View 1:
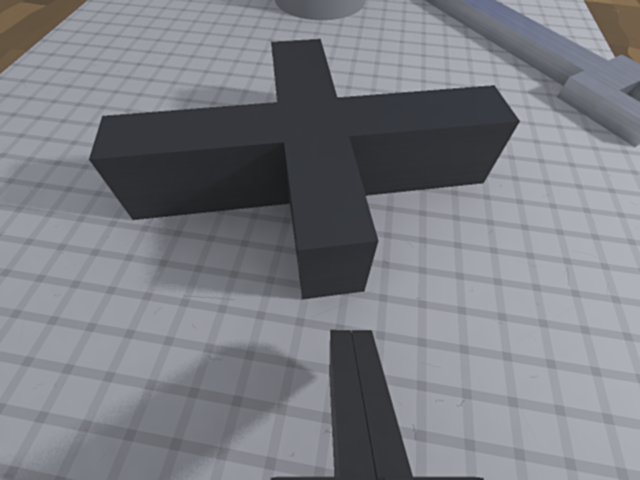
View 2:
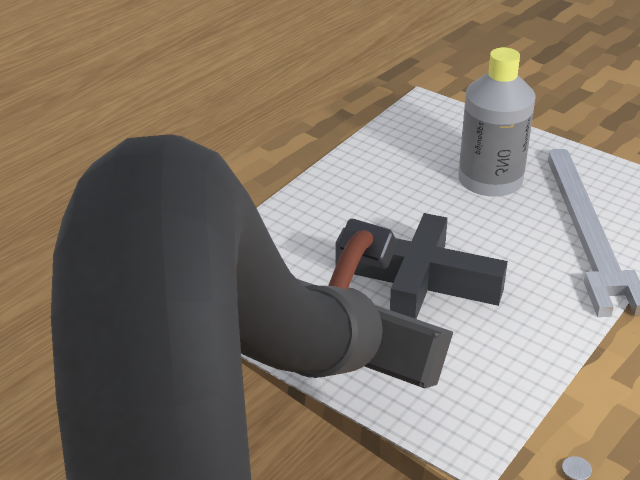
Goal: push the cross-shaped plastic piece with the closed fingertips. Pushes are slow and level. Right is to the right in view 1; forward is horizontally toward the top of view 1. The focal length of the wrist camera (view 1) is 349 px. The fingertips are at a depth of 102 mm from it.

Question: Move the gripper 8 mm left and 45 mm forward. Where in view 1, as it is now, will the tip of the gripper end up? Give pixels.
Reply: [321, 225]

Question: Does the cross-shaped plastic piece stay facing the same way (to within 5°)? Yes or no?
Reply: Yes
